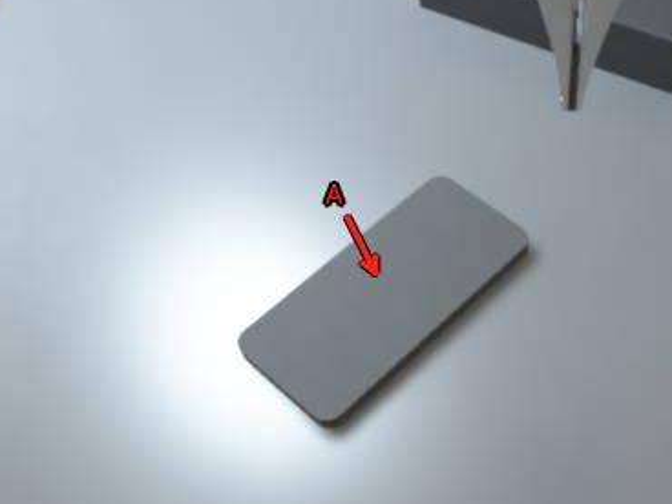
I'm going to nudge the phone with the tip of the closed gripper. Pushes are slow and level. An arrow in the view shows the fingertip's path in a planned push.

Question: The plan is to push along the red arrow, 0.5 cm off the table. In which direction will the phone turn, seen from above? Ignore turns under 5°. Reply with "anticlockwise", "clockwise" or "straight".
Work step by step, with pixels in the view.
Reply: The push goes from (347, 217) to (375, 272).
In the view, it goes mostly down.
The center of mass is at (389, 291).
The push's line passes through the center of mass.
Pushing down, through the center of mass, slides it with almost no turn.
Answer: straight
